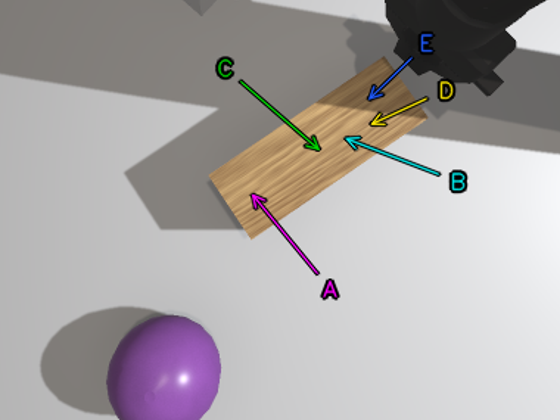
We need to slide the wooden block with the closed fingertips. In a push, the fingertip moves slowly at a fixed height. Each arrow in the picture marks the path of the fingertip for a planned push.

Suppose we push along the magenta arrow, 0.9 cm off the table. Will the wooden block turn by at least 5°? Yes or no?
Yes
